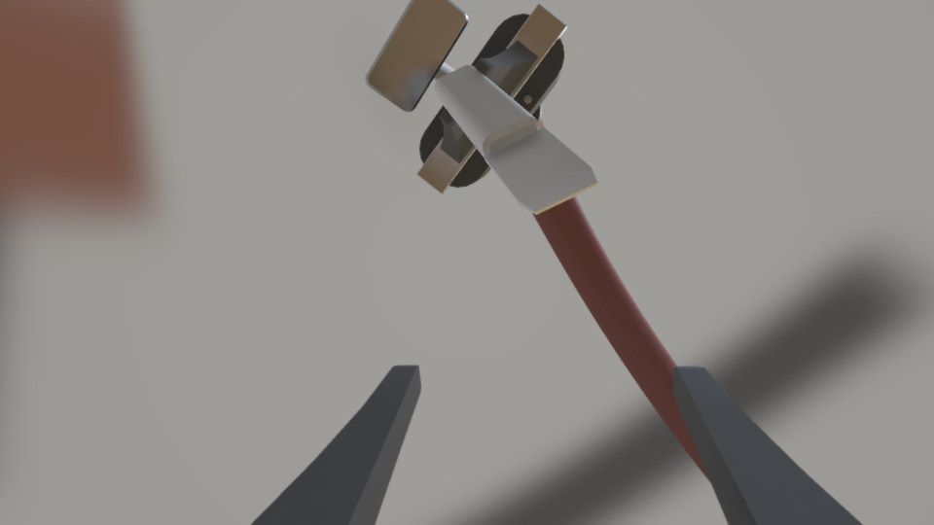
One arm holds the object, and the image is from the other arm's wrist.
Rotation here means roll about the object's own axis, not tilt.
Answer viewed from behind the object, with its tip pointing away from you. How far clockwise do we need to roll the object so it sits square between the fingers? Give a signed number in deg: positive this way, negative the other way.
31
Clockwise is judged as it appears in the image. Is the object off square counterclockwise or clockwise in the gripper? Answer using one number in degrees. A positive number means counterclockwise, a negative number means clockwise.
-31
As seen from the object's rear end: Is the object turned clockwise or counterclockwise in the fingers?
Counterclockwise
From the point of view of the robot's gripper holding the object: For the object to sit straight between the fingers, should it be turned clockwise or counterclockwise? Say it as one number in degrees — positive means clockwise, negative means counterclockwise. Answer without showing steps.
31
